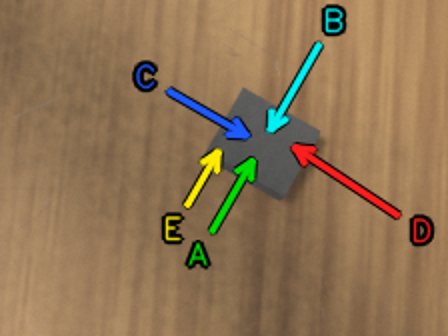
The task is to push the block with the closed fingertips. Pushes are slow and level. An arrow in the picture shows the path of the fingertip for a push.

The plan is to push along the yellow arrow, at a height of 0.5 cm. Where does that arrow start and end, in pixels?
From [187, 205] to [218, 152]

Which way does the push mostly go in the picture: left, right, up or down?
up

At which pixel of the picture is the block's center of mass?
[261, 144]

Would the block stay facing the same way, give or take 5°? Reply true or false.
false
